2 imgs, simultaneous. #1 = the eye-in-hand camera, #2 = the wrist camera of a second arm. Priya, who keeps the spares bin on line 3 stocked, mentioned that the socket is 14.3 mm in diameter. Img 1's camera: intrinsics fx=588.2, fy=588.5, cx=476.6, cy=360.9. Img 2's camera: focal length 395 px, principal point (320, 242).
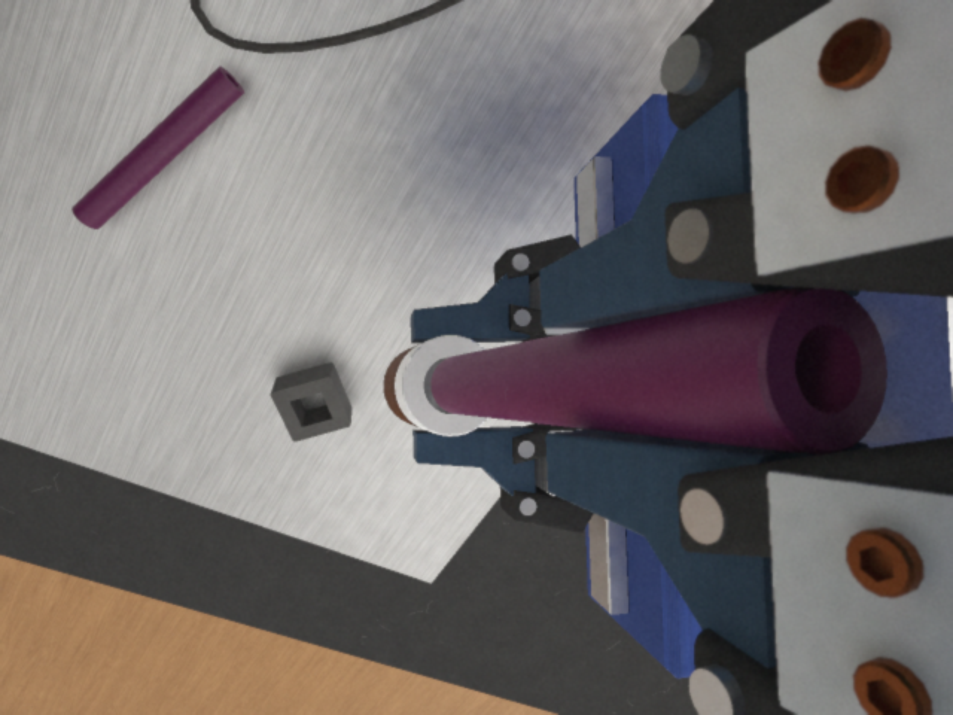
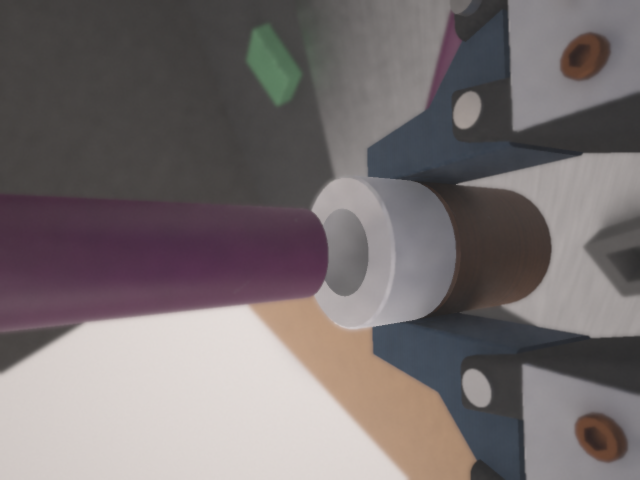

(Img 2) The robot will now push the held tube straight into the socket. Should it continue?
No. Swing the held tube's tail end 4° farther from the camera, pivoting on its leading end. Then guide it straight in.
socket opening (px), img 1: (452, 385)
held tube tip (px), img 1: (459, 384)
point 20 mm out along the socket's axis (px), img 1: (473, 384)
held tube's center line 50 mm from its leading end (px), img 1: (557, 380)
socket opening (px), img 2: (341, 252)
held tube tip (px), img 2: (301, 253)
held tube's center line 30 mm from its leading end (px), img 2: (71, 260)
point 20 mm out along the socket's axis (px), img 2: (220, 256)
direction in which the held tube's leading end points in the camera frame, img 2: [0.81, -0.01, 0.58]
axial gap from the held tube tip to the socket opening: 7 mm
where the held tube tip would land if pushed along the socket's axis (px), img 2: (341, 251)
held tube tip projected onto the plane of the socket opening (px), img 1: (452, 385)

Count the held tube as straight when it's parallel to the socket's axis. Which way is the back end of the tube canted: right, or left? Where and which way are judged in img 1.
It's canted right.

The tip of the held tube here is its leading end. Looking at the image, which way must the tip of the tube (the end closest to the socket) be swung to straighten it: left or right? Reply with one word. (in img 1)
right
